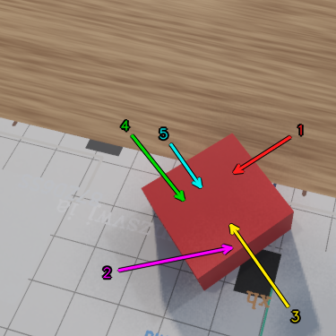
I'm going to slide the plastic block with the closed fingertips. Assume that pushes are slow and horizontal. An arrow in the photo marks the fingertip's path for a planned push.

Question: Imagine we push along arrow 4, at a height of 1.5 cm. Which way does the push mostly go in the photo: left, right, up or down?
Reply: down

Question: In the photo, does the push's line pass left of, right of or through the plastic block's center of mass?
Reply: Left of it

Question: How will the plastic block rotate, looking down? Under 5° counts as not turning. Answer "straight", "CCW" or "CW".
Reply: CCW
